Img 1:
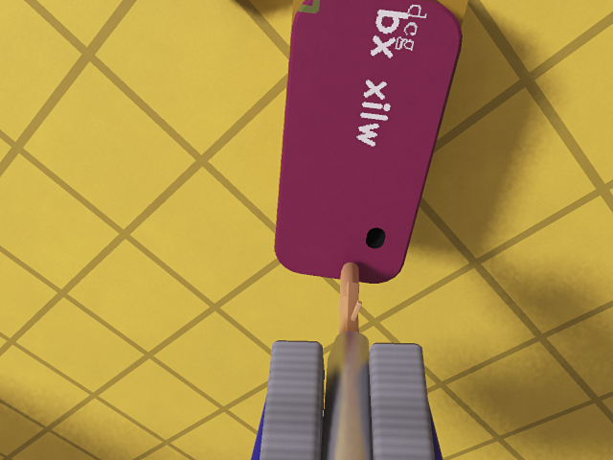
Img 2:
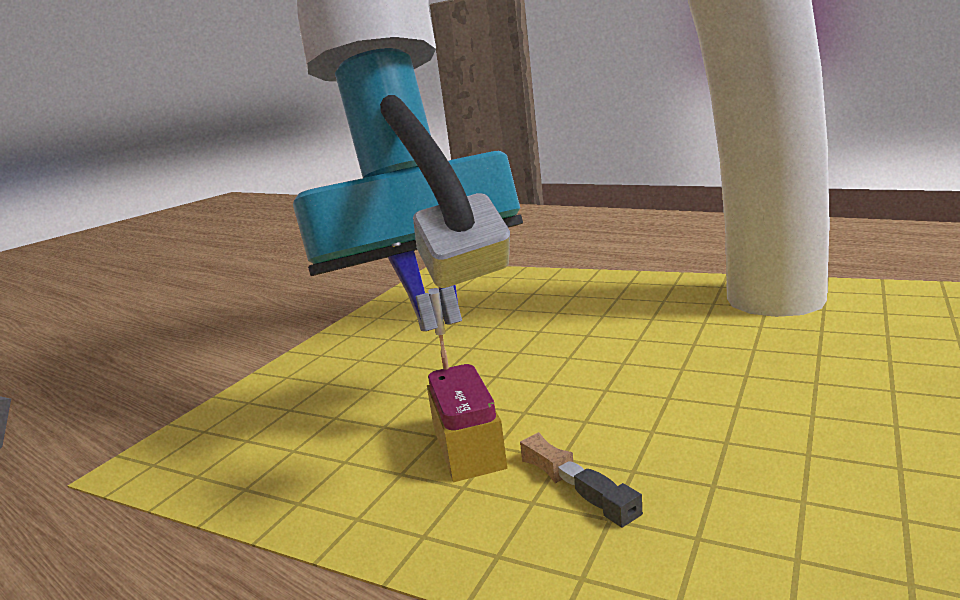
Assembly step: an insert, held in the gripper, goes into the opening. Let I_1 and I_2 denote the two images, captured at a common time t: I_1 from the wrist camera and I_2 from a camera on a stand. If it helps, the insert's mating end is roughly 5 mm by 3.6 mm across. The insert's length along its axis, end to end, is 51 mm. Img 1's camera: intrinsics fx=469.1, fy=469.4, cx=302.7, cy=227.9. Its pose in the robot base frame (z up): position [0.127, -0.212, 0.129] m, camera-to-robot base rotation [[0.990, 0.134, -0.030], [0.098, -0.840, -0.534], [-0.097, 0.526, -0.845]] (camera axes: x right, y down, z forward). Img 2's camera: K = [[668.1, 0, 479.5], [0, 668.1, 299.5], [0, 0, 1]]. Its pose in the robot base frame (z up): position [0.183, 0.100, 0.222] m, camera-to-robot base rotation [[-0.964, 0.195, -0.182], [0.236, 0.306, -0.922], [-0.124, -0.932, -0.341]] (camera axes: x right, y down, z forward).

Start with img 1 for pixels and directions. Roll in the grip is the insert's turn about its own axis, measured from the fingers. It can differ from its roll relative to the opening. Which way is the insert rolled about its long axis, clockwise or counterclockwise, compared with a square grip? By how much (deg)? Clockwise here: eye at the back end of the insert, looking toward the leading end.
16.0° clockwise

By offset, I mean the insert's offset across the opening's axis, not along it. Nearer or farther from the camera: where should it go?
nearer

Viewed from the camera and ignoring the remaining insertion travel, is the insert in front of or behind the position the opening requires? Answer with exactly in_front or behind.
behind

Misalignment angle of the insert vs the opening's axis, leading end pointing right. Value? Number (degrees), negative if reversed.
0.0

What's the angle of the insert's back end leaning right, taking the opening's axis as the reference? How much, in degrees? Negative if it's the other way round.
0.0

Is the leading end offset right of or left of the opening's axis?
left

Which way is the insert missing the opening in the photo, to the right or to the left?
It's missing it to the left.
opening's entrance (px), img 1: [375, 238]
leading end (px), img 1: [349, 270]
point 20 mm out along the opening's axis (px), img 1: [379, 297]
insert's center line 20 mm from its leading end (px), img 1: [348, 334]
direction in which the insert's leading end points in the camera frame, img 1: [0.10, -0.53, 0.84]
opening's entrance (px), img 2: [441, 378]
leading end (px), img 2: [445, 367]
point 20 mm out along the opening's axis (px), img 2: [437, 348]
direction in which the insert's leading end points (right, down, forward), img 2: [0.12, 0.93, 0.34]
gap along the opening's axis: 2.1 mm
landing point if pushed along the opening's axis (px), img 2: [446, 370]
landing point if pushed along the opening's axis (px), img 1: [349, 265]

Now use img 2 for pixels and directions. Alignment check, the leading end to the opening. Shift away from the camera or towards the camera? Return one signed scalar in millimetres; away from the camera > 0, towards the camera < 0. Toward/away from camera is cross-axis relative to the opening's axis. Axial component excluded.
-8.7

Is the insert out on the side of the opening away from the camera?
Yes
